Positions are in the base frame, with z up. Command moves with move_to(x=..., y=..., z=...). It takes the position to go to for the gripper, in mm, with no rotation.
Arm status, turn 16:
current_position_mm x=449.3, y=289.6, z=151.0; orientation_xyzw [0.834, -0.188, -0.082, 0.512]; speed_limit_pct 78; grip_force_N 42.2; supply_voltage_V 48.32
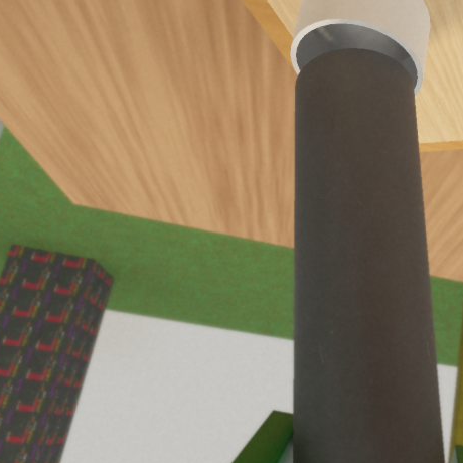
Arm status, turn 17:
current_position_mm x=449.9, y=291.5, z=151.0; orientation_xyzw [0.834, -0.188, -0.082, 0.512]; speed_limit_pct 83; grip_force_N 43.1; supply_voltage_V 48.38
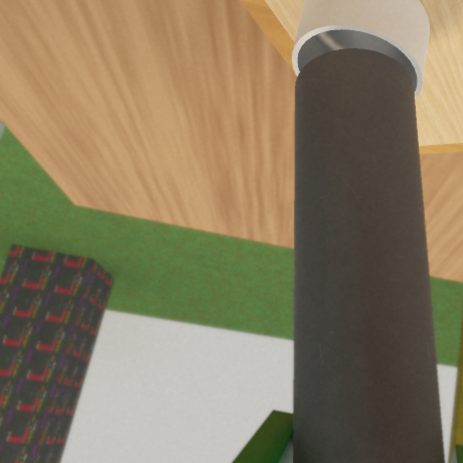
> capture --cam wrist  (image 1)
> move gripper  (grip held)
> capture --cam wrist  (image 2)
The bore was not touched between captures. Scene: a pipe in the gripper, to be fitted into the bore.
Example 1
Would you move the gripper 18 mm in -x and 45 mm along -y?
move_to(x=431.9, y=246.5, z=151.0)

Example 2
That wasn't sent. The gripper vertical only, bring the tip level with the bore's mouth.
move_to(x=449.9, y=291.5, z=145.7)
